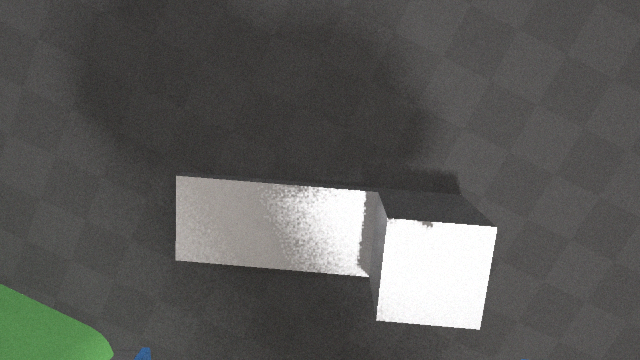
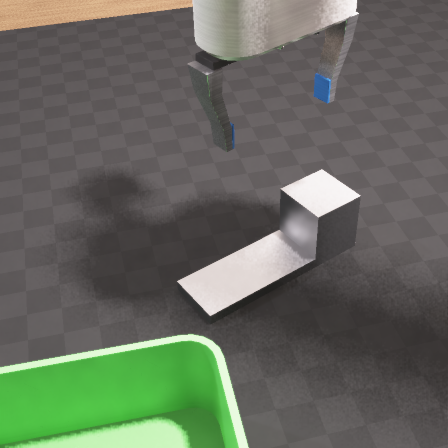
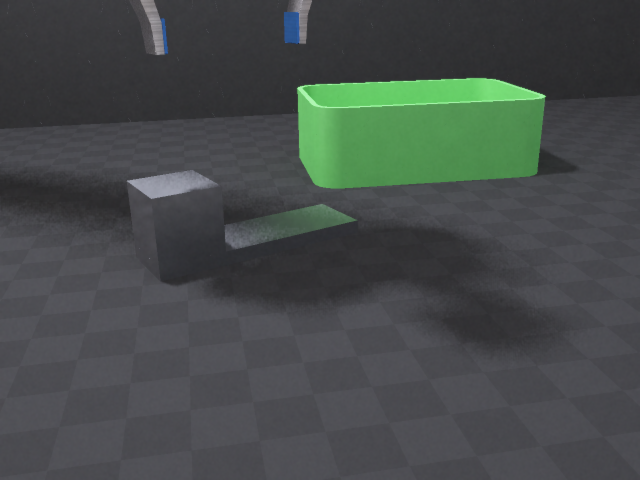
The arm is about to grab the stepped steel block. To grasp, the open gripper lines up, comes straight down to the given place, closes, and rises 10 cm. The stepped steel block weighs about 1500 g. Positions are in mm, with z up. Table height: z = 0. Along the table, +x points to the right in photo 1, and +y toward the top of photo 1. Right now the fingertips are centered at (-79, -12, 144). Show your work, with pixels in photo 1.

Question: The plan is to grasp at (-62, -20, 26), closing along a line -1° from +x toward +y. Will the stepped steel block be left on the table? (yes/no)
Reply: Open fingertips: (276, 243) and (458, 247)
Their height above the table: 26 mm
Way in: a finger hits the stepped steel block at (482, 257).
Answer: yes
